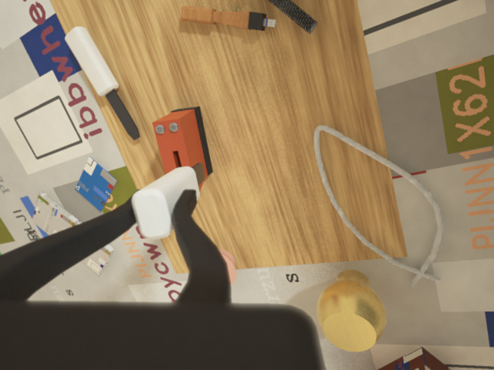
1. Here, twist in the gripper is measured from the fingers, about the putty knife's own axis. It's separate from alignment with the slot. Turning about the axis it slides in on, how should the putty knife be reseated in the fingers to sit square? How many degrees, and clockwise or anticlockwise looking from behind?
10 degrees clockwise
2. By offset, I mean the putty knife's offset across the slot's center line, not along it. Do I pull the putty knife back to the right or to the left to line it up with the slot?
left
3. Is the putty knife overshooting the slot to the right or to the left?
right
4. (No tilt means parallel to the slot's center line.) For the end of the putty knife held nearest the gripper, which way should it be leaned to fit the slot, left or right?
right
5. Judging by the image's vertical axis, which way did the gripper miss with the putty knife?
Down
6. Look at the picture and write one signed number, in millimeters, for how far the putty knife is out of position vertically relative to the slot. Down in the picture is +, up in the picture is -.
+5.9 mm
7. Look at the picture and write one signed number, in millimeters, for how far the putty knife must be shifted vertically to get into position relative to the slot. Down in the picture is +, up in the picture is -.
-5.9 mm
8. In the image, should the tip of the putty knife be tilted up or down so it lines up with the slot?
up
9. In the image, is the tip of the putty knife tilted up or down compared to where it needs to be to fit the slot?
down
